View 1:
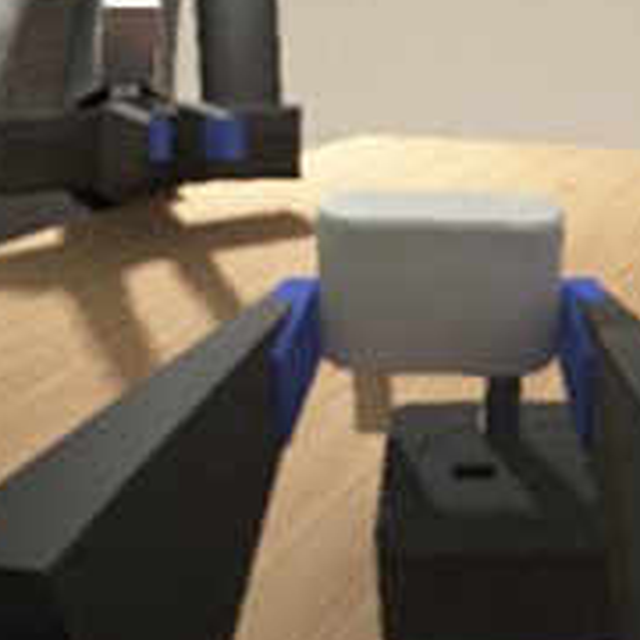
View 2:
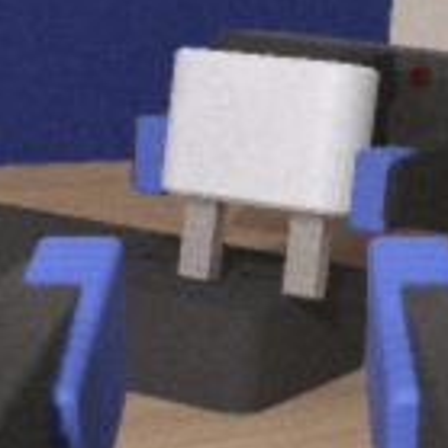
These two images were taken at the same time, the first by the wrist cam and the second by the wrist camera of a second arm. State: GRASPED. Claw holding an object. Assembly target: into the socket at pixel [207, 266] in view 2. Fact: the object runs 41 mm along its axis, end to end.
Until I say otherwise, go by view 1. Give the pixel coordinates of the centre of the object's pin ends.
[437, 431]
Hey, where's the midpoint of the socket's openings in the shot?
[541, 470]
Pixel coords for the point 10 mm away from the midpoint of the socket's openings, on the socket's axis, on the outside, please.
[543, 415]
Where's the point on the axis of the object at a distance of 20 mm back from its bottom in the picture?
[438, 329]
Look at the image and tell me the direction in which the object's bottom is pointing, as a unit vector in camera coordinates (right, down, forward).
[-0.03, 0.89, 0.45]
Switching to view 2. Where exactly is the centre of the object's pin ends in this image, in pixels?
[249, 288]
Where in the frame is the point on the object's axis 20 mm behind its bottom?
[262, 178]
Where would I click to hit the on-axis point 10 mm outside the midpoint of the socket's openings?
[210, 215]
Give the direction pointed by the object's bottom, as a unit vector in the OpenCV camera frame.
[-0.12, 0.99, 0.11]
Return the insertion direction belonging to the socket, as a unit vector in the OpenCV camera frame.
[-0.08, 0.97, 0.23]
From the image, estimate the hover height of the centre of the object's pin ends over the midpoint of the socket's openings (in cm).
0.07
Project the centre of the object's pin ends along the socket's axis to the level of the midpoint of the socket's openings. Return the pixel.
[249, 292]
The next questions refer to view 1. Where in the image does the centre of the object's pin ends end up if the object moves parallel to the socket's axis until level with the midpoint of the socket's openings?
[437, 434]
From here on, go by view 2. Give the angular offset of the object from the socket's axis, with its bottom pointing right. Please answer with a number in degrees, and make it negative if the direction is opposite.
-3
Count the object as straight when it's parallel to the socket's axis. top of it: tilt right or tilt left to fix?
left
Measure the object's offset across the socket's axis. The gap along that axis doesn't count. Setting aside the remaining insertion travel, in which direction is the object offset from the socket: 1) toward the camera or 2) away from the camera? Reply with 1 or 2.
1
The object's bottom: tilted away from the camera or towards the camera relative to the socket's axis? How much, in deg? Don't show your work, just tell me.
7° towards
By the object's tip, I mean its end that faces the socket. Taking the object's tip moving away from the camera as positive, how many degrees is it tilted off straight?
-7°
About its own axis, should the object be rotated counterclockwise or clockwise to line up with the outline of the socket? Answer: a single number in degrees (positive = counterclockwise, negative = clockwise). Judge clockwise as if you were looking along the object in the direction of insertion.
+1
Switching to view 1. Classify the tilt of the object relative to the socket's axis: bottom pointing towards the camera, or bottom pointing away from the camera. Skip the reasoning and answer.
away
